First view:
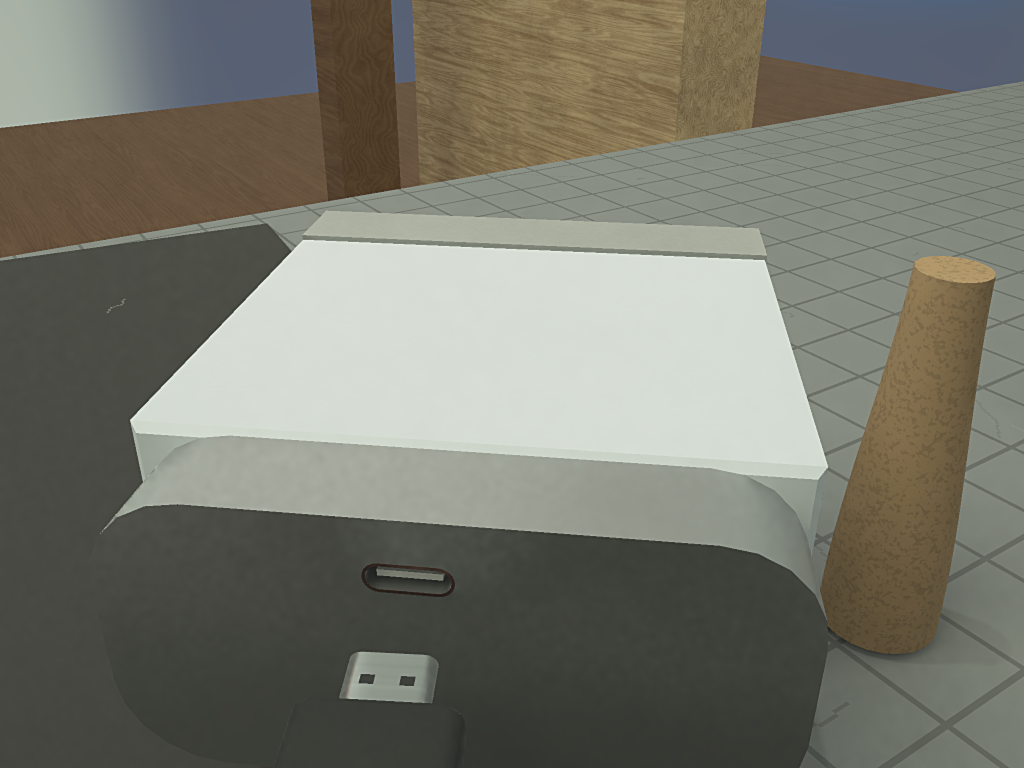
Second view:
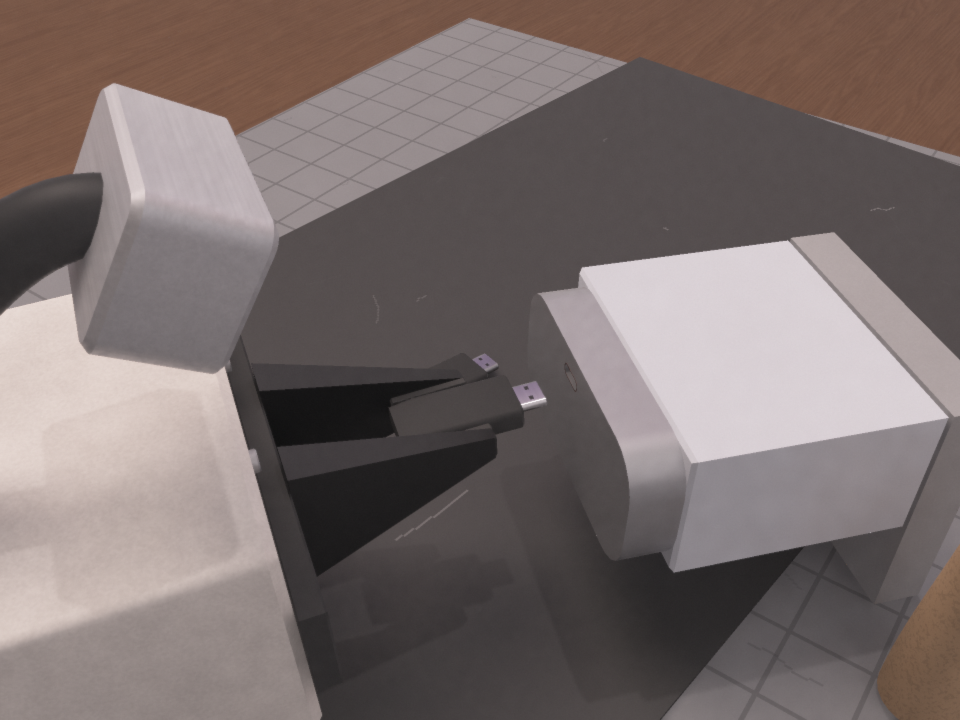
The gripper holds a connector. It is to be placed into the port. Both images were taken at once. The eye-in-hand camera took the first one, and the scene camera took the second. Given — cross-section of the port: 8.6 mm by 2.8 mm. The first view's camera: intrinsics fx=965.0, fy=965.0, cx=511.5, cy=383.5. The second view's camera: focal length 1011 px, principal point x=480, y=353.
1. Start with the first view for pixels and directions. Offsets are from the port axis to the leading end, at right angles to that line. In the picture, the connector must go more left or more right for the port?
More left
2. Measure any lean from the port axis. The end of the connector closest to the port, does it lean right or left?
It leans left.
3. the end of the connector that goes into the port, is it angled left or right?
left
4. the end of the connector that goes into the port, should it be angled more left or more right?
right
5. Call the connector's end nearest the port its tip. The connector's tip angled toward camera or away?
toward
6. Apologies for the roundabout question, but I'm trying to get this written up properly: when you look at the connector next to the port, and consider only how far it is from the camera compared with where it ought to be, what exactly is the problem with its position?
It's too far from the camera
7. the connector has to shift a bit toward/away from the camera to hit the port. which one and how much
toward, 3.3 mm
